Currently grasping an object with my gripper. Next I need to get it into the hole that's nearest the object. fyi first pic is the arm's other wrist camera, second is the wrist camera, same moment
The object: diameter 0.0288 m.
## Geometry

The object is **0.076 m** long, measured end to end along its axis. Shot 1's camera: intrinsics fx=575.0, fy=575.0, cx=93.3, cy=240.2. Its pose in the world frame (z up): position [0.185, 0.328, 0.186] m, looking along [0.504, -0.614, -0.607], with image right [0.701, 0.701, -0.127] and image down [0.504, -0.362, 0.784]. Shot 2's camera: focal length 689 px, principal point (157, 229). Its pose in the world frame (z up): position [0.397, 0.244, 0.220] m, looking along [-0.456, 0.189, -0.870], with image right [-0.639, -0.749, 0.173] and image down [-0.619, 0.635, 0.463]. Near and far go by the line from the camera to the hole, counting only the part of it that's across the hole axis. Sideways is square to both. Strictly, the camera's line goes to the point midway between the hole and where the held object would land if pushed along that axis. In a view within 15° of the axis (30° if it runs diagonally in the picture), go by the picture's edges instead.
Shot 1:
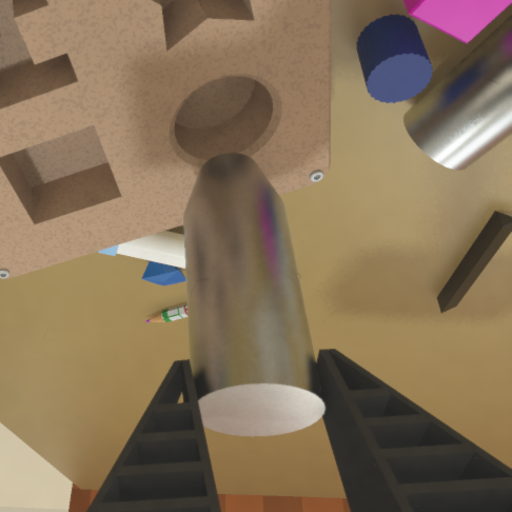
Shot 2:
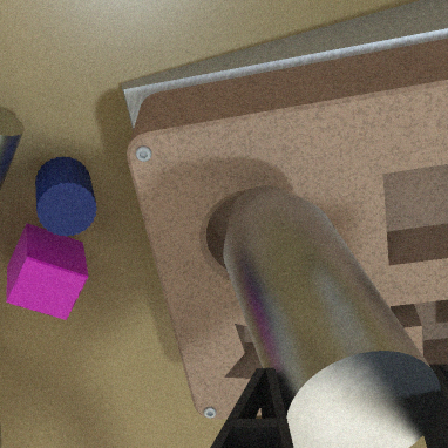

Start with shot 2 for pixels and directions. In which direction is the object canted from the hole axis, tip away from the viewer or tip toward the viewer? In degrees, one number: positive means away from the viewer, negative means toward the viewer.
1
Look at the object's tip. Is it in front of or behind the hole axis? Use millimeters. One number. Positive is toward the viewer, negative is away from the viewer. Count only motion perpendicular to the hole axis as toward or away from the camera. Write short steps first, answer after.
Shot 2: tip at (262, 215), hole at (257, 239)
Shot 1: tip at (228, 175), hole at (225, 124)
Let g be the gap along the axis, d the offset away from shot 2's camera, and s the offset to the right in shot 2
s ≈ 2.0 mm
In shot 2 it looks -6.5 mm out along the axis: 0.53 g + 0.85 d - 0.01 s = -6.5
In shot 1 it looks 14.4 mm out along the axis: 0.66 g - 0.72 d - 0.22 s = 14.4
Solving: g = 8.4 mm, d = -12.9 mm
So: 12.9
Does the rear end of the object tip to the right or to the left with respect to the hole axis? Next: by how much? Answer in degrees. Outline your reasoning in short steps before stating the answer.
Tip at (262, 215)
50 mm back along its center line: (318, 325)
If it were straight, that would be at (271, 332)
The difference has a component of 47.8 px to the right
At about 4.73 px/mm, that's 47.8 / 4.73 = 10.1 mm
Its rear end leans asin(10.1 / 50) = 12° that way, so its tip points to the left
So: 12° right
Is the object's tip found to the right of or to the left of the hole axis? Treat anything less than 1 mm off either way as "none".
right
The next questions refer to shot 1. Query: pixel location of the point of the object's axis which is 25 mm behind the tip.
(236, 237)
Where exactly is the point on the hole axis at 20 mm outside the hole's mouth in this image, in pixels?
(245, 167)
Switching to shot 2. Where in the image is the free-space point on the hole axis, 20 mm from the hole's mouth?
(259, 278)
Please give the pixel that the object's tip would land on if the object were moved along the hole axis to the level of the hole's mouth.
(261, 200)
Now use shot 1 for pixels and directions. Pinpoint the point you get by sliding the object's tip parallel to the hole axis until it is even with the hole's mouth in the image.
(220, 158)
